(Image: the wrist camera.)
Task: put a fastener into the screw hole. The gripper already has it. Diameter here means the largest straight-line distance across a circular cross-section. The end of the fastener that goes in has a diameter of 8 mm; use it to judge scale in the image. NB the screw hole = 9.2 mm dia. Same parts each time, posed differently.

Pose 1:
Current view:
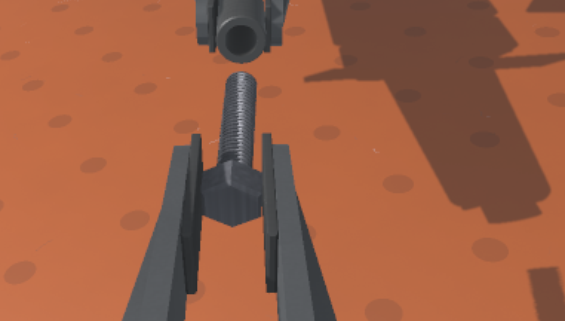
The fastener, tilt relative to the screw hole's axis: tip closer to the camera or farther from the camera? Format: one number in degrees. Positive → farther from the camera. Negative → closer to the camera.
-10

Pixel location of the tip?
[241, 83]

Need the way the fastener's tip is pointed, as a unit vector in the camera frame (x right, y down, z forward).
[0.04, -0.73, 0.68]

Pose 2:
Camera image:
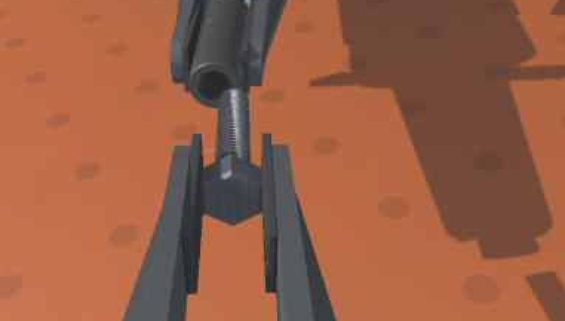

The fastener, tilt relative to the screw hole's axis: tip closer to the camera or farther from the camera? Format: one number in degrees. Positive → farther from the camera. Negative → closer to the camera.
4

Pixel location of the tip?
[233, 102]

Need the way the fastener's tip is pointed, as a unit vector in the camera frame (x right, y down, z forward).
[-0.01, -0.61, 0.79]

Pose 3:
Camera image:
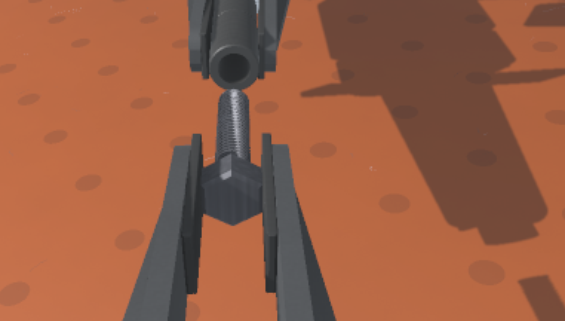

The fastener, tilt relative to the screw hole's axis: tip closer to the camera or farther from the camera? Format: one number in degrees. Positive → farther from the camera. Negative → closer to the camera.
0

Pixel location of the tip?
[233, 102]

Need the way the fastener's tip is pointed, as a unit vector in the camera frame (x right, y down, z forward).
[-0.01, -0.61, 0.79]

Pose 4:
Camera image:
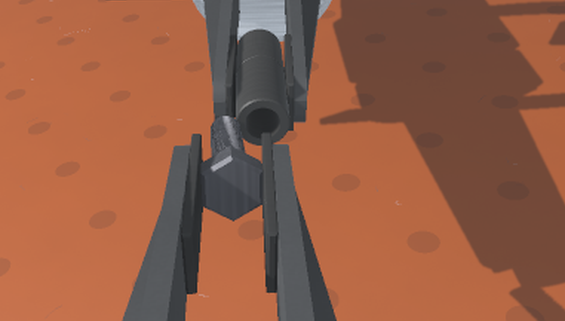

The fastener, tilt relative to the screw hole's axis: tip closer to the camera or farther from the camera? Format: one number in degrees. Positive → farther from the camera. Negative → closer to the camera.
14

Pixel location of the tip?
[225, 130]

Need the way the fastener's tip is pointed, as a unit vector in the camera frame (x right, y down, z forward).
[-0.07, -0.39, 0.92]

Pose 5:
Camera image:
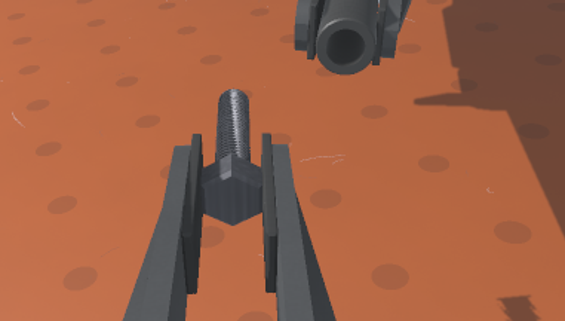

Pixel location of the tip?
[233, 102]

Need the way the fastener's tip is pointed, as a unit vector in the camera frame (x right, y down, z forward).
[-0.01, -0.61, 0.79]

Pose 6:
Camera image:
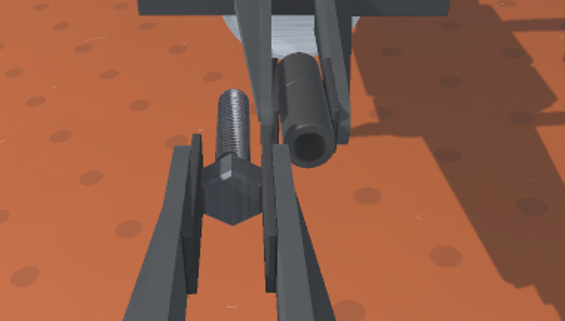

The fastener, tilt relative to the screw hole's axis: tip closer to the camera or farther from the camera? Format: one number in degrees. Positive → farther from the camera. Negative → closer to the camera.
0

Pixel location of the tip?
[233, 102]

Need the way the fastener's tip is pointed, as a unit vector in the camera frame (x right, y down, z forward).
[-0.01, -0.61, 0.79]

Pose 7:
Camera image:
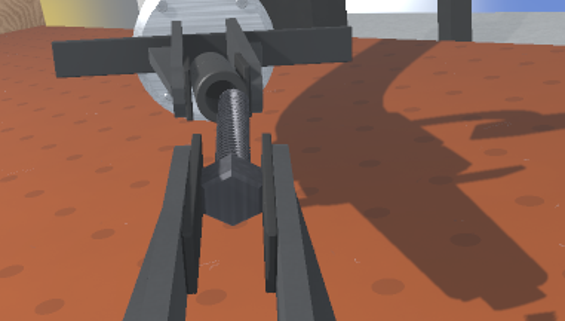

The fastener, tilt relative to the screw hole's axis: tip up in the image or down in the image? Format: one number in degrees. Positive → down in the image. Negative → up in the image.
-18

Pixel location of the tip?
[233, 102]

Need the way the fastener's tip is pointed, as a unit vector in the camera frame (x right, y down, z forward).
[-0.01, -0.61, 0.79]

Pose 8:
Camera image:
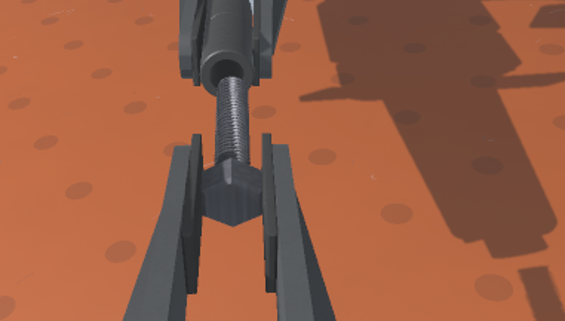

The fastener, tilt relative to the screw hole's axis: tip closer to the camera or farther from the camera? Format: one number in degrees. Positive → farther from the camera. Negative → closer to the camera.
-7

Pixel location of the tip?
[232, 89]

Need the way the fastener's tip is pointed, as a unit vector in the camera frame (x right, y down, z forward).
[-0.02, -0.70, 0.71]
